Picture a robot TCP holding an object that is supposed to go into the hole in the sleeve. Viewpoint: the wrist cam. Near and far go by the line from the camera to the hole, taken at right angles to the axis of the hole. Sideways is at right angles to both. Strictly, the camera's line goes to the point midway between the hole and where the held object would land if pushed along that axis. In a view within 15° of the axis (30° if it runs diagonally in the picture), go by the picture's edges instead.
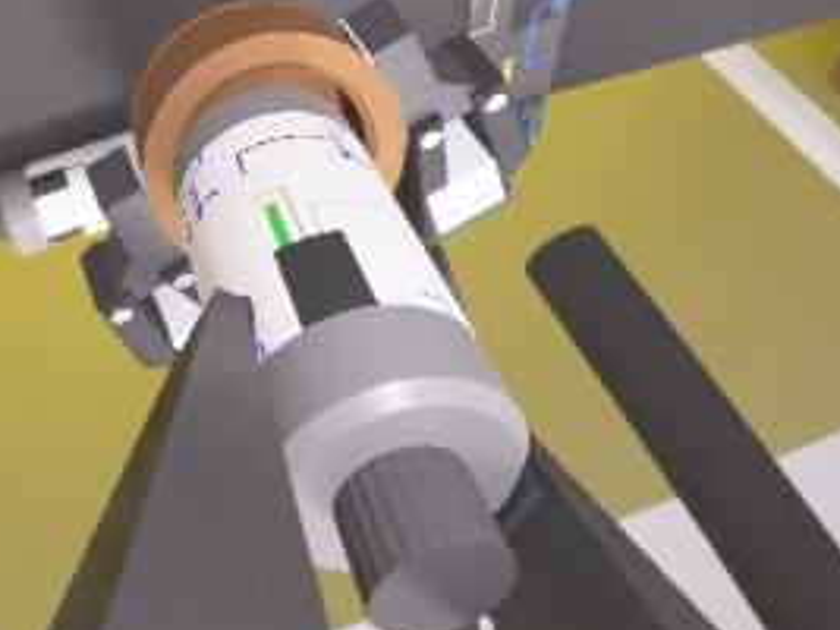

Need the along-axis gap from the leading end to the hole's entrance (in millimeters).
2.7 mm

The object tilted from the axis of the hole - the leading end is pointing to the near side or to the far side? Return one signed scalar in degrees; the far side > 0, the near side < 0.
-8

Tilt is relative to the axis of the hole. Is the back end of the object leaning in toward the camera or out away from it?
away

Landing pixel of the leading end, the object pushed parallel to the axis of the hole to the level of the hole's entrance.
x=258, y=156

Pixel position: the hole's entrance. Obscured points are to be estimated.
x=276, y=160

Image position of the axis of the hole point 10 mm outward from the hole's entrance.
x=290, y=186

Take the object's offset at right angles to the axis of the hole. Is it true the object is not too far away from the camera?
Yes

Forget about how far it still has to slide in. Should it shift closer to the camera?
No

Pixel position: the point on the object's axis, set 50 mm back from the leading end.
x=352, y=379

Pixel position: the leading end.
x=261, y=163
